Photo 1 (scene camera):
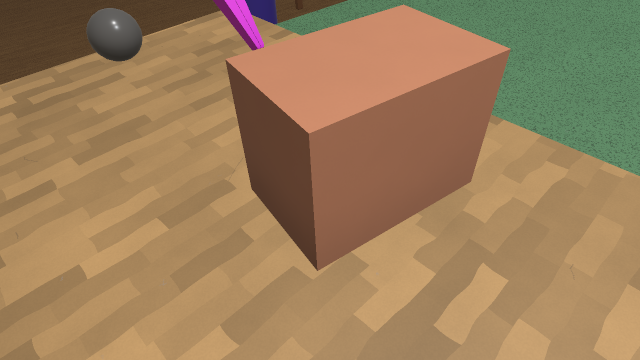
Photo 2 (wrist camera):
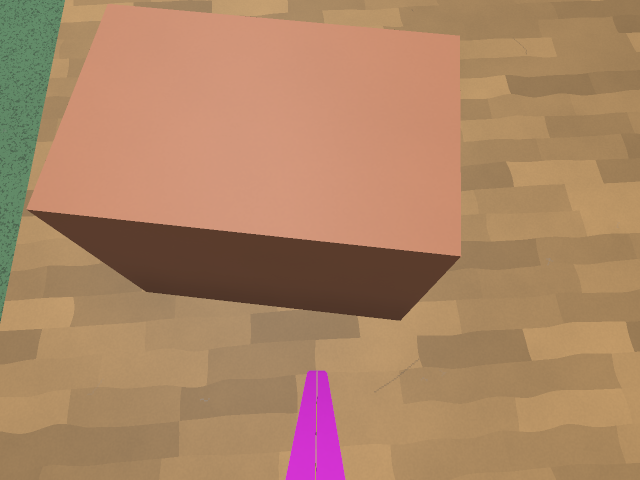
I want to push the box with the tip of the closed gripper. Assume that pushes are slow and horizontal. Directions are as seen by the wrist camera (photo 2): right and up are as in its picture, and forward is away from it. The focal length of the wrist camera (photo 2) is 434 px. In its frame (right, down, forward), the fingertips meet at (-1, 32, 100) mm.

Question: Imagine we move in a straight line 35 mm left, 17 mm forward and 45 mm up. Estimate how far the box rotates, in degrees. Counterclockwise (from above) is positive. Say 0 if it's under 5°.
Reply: -18

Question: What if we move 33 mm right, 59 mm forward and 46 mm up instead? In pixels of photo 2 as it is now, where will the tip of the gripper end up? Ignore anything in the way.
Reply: (408, 201)

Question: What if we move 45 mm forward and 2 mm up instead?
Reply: (317, 328)

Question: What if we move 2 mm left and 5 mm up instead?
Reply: (308, 357)
